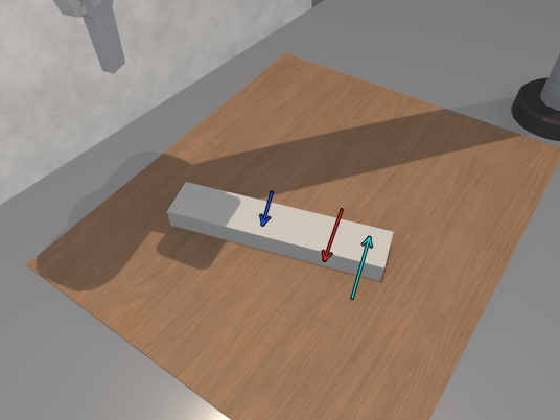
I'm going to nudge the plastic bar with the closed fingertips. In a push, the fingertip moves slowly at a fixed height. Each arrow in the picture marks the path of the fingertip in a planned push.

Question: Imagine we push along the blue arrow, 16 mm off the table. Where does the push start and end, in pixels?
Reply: From (271, 192) to (262, 224)

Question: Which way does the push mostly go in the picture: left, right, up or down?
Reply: down

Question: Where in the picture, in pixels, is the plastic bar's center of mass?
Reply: (276, 228)

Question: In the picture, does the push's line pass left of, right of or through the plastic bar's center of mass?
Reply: Left of it

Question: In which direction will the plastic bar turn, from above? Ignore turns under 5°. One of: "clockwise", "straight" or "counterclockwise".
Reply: counterclockwise
